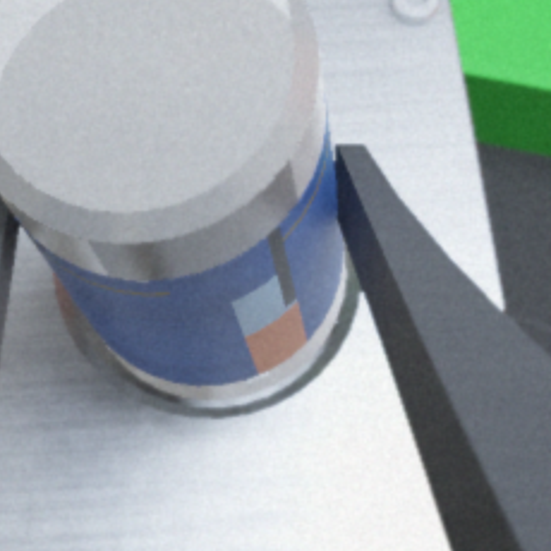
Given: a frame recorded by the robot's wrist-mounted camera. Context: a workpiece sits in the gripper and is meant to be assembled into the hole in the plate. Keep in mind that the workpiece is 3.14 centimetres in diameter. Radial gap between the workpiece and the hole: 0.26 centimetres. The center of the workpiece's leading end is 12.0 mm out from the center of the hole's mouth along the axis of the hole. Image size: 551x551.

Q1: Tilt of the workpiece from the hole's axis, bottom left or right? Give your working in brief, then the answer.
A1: Bottom at (216, 276)
50 mm back along its center line: (152, 113)
If it were straight, that would be at (249, 97)
The difference has a component of 92.8 px left
At about 10.93 px/mm, that's 92.8 / 10.93 = 8.5 mm
Its rear end leans asin(8.5 / 50) = 10° that way, so its bottom points right
So: right
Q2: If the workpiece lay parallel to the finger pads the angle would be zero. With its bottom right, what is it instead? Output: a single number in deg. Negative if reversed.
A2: +10
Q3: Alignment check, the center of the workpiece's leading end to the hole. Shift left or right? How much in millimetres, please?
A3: left, 1.3 mm
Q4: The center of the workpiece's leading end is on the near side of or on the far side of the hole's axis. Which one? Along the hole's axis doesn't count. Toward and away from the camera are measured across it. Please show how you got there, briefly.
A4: Bottom at (216, 276), hole at (207, 266)
Gap along the axis ≈ 12.0 mm
Pushed straight in, it lands at (210, 306)
Its miss has a component of 39.5 px to the near side
Scale that way ≈ 7.3 px/mm
Offset = 39.5 / 7.3 = 5.4 mm
So: near side
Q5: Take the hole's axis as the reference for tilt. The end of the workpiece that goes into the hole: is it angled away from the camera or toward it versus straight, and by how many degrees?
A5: Away from the camera, 3°
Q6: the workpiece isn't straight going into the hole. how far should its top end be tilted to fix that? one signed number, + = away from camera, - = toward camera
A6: +3°
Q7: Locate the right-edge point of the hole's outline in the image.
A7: (346, 291)
